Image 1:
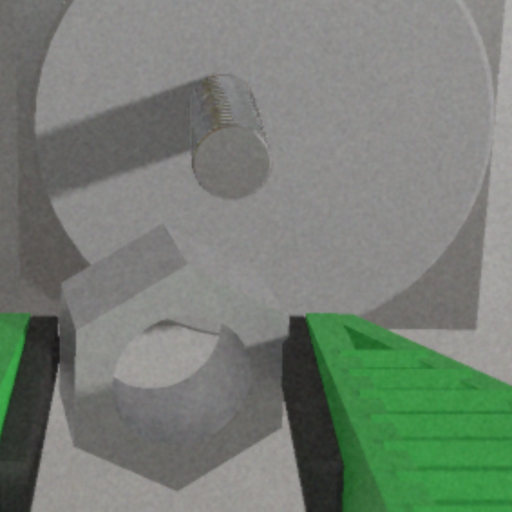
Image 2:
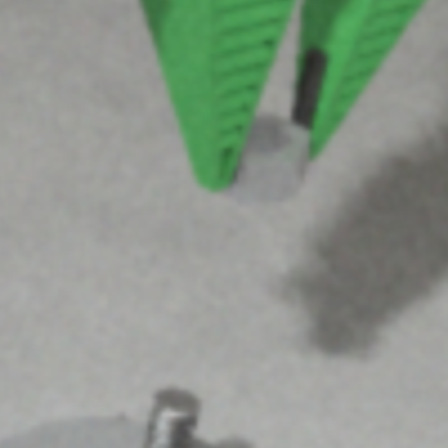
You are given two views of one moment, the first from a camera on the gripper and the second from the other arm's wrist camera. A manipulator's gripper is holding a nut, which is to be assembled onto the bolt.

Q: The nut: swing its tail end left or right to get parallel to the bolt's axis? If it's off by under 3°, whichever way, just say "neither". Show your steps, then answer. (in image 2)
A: Leading end at [257, 179]
10 mm back along its center line: [260, 132]
If it were straight, that would be at [269, 128]
The difference has a component of 7.8 px left
At about 5.67 px/mm, that's 7.8 / 5.67 = 1.4 mm
Its tail end leans asin(1.4 / 10) = 8° that way, so its leading end points right
Answer: right
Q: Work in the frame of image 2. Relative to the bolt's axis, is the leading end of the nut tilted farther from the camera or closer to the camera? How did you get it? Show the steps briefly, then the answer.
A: If it were straight, the nut would be seen about 67° from end-on
It's seen about 57° from end-on
Its tail end leans 67 - 57 = 10° closer to the camera, so its leading end points farther from the camera
Answer: farther
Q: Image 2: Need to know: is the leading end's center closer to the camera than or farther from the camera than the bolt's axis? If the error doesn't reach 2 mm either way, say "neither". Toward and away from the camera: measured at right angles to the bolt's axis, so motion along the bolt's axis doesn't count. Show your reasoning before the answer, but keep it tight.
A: Image 2: leading end at [257, 179], bolt at [177, 400]
Image 1: leading end at [157, 329], bolt at [232, 163]
Let g be the gap along the axis, d the offset away from image 2's camera, and s the offset to the right in image 2
s ≈ 6.2 mm
In image 2 it looks 42.7 mm out along the axis: 0.85 g + 0.53 d - 0.01 s = 42.7
In image 1 it looks -8.2 mm across the axis (right is positive): -0.9 d - 0.45 s = -8.2
Solving: g = 46.6 mm, d = 6.0 mm
Answer: farther
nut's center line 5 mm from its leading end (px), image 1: [171, 358]
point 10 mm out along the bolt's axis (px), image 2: [186, 358]
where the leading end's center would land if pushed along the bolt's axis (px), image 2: [211, 391]
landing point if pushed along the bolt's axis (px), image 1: [161, 152]
